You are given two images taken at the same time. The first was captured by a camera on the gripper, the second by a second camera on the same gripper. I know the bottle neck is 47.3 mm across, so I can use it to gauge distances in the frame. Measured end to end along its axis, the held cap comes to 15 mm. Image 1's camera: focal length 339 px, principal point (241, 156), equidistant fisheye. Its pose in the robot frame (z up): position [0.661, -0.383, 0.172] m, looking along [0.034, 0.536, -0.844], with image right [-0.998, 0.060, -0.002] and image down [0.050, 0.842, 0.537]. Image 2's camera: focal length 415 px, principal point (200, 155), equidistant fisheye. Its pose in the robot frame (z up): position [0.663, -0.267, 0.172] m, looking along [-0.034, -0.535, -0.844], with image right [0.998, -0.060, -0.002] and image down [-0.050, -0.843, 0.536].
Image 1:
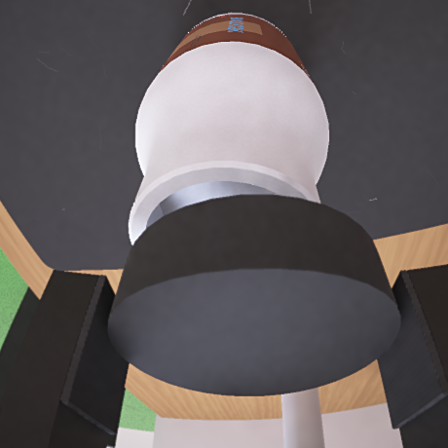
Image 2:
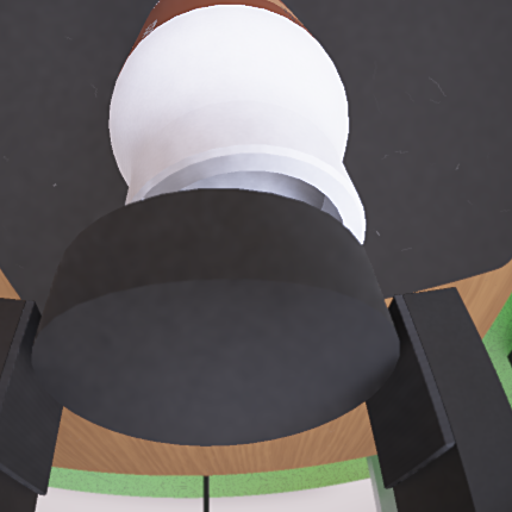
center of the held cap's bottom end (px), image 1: (253, 291)
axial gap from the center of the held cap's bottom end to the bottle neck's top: 13.0 mm
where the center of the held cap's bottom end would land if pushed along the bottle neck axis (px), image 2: (212, 257)
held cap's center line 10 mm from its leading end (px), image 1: (254, 333)
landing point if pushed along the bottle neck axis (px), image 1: (252, 245)
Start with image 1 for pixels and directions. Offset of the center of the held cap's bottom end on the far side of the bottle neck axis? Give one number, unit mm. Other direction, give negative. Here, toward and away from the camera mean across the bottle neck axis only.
-0.5
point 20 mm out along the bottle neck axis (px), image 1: (223, 321)
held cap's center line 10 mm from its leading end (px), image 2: (215, 365)
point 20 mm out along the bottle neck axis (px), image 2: (253, 346)
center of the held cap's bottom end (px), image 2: (214, 313)
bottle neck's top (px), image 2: (244, 255)
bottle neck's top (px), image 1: (226, 247)
